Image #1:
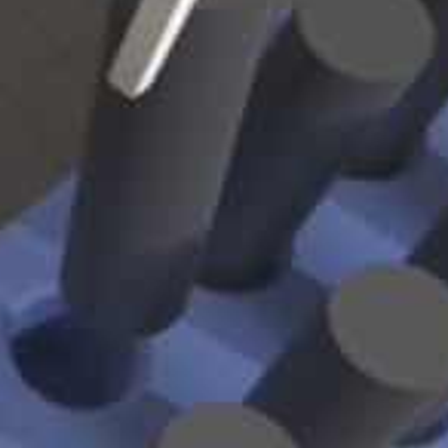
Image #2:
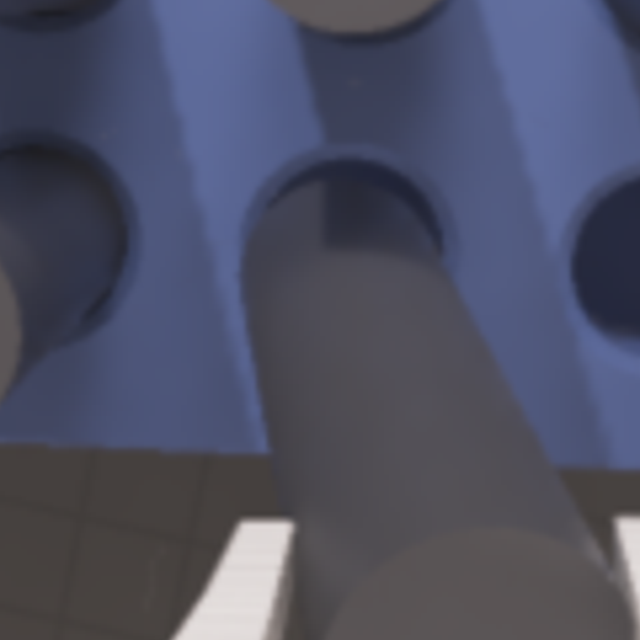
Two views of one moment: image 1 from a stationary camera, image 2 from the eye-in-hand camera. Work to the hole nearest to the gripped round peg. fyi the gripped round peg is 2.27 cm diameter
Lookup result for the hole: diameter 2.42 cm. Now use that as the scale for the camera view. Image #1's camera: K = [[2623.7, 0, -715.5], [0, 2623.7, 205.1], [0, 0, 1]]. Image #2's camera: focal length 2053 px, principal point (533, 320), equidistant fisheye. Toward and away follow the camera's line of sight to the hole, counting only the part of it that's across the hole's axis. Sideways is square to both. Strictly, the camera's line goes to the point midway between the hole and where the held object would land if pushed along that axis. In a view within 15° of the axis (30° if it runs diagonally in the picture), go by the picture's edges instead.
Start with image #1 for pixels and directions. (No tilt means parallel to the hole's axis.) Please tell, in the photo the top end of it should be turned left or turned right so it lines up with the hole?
right
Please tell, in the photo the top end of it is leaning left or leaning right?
left
